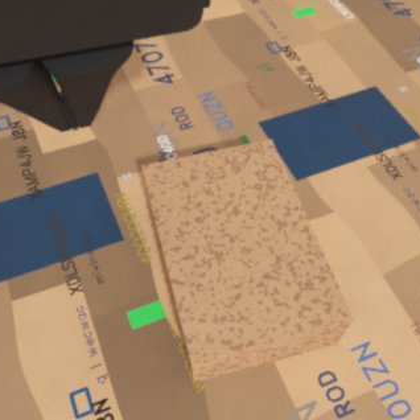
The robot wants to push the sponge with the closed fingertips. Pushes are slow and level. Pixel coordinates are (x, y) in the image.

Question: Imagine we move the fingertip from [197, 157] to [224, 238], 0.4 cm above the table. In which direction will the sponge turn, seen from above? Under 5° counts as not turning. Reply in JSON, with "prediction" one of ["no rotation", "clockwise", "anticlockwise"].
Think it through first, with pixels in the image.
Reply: In the image, it goes mostly down.
The center of mass is at [235, 252]. Projected to the push's height, it's at [234, 263].
The push's line passes through the center of mass.
Pushing down, through the center of mass, slides it with almost no turn.
Answer: {"prediction": "no rotation"}
